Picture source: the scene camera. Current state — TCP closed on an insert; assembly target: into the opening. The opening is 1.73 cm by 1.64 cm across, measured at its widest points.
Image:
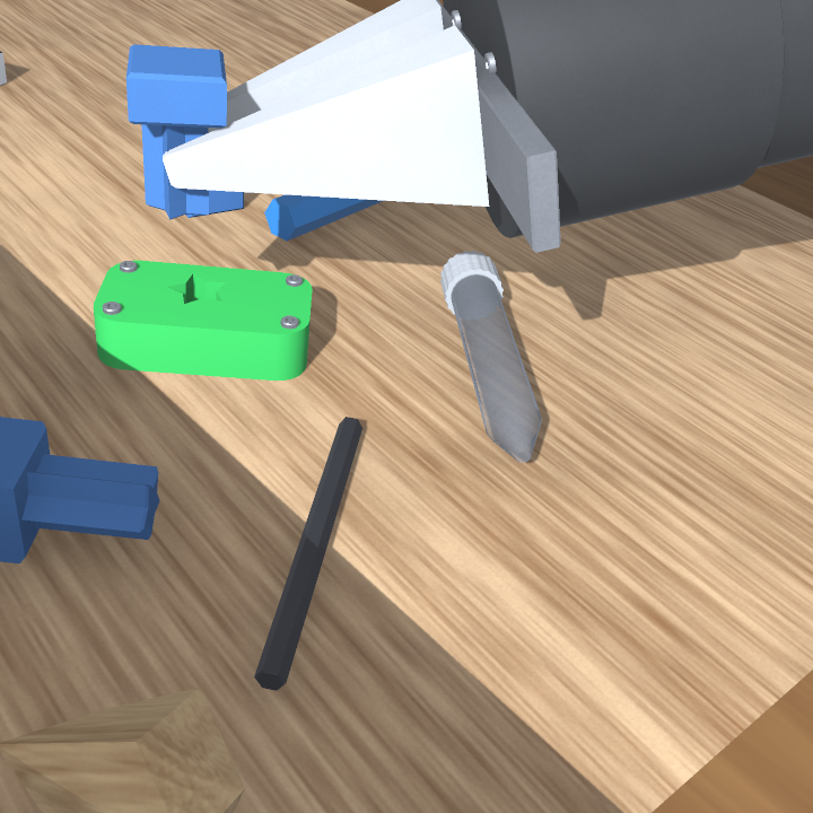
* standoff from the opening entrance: 31.7 mm
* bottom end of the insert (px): [180, 207]
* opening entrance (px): [198, 289]

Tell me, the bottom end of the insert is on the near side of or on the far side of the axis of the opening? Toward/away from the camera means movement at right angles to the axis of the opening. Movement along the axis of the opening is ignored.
near side

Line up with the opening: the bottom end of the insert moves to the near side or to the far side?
far side
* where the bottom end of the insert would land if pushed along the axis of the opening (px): [183, 313]
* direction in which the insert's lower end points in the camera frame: [-0.12, 0.79, 0.60]
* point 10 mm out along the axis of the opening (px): [198, 258]

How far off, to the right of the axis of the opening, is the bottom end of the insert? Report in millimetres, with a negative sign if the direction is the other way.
-4.3

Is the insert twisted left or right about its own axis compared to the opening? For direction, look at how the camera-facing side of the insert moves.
right

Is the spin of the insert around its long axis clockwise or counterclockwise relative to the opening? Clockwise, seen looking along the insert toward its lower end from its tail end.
counterclockwise
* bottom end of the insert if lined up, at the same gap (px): [197, 186]
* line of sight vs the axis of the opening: 59.5°

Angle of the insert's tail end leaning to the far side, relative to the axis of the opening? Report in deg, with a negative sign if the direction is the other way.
0.0
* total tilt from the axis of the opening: 0.0°
